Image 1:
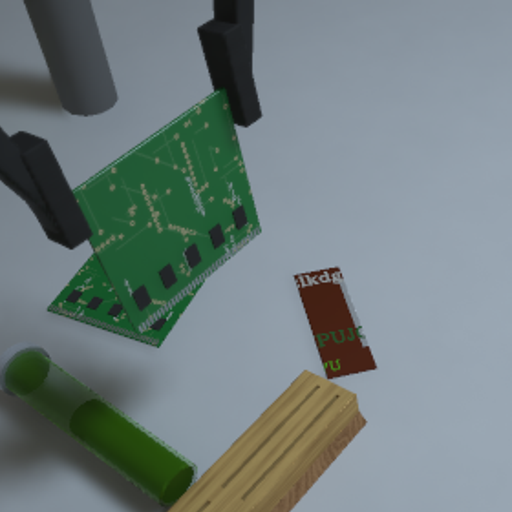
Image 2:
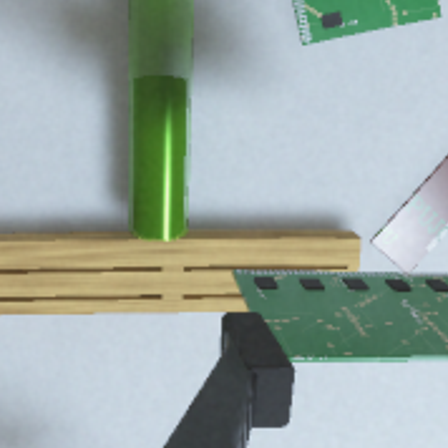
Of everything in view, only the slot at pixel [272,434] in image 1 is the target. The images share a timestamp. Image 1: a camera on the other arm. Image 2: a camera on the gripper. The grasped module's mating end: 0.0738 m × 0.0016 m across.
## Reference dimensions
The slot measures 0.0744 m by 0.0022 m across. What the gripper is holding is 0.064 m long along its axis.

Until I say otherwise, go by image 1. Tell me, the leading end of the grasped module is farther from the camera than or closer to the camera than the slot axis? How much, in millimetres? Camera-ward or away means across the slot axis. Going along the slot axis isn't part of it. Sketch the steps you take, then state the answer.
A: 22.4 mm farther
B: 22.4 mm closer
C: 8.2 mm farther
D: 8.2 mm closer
Image 1: leading end at (202, 280), slot at (272, 434)
Image 2: leading end at (344, 273), slot at (267, 267)
Let g be the gap along the axis, d the offset away from image 1's camera, and s the offset to the right in image 1
s ≈ -6.7 mm
In image 1 it looks 70.3 mm out along the axis: 0.64 g + 0.77 d + 0.01 s = 70.3
In image 2 it looks 19.1 mm across the axis (right is positive): 0.95 d + 0.32 s = 19.1
Solving: g = 83.0 mm, d = 22.4 mm
=> A

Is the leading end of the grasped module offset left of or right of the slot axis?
left

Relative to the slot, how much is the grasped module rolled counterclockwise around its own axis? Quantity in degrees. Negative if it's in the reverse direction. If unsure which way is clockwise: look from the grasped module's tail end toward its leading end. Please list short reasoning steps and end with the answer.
Across its leading end, its midline runs from (140, 333) to (258, 233)
Matched to the slot, that would run from (141, 333) to (256, 232)
So it's rolled about 1° clockwise
=> -1

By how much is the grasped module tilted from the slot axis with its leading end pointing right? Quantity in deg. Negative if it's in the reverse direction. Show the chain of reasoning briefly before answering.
Leading end at (202, 280)
50 mm back along its center line: (163, 175)
If it were straight, that would be at (162, 172)
The difference has a component of 0.3 px right
At about 2.8 px/mm, that's 0.3 / 2.8 = 0.1 mm
Its tail end leans asin(0.1 / 50) = 0° that way
=> 0

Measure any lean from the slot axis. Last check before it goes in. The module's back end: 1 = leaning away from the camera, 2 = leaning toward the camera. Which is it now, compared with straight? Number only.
2

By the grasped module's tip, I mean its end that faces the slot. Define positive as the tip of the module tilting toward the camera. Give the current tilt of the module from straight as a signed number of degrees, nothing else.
-2
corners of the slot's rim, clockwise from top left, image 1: (315, 386), (319, 387), (225, 486), (222, 484)
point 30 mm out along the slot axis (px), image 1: (259, 394)
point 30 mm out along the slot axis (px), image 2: (283, 289)
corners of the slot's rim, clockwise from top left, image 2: (185, 266), (346, 265), (345, 269), (185, 271)
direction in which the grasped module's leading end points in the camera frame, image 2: [0.03, -0.35, 0.94]
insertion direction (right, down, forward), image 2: [0.01, -0.32, 0.95]
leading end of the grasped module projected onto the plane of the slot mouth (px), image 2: (285, 217)
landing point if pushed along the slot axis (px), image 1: (248, 407)
